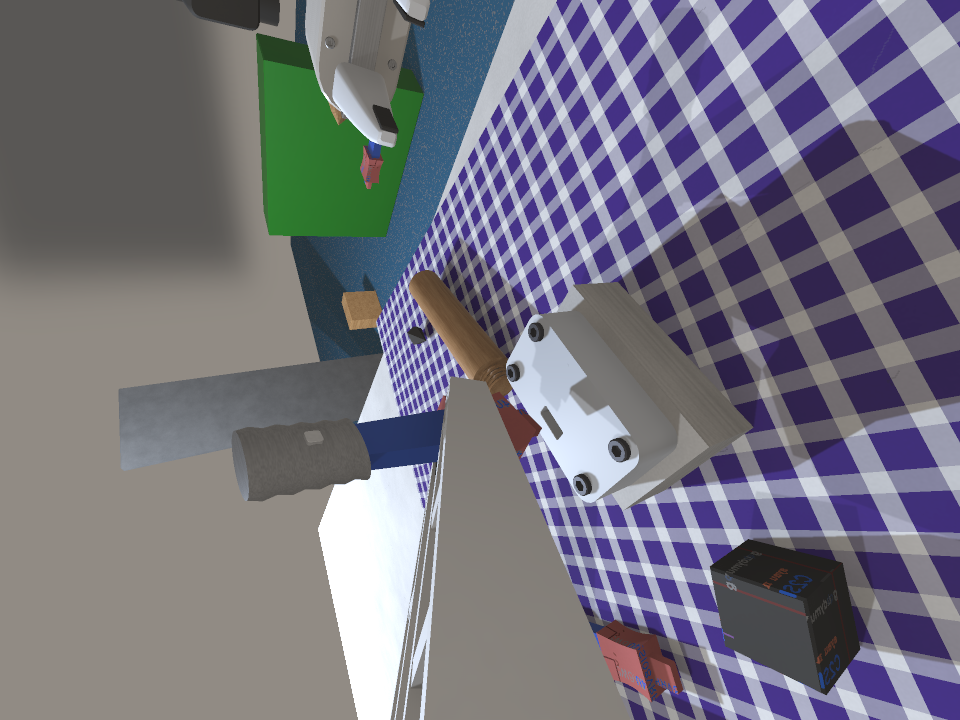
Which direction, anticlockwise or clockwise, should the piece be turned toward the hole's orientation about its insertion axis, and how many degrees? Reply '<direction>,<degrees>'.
clockwise,14

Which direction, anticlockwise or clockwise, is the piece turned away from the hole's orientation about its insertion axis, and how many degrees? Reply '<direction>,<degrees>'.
anticlockwise,14

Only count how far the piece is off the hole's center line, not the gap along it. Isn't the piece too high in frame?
Yes

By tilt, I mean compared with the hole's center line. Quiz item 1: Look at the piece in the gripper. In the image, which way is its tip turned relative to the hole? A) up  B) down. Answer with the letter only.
B

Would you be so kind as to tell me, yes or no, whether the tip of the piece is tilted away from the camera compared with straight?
Yes

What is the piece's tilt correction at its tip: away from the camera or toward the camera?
The tip needs 13° toward the camera.

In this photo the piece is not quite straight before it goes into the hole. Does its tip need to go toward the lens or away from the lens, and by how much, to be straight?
Toward the lens, 13°
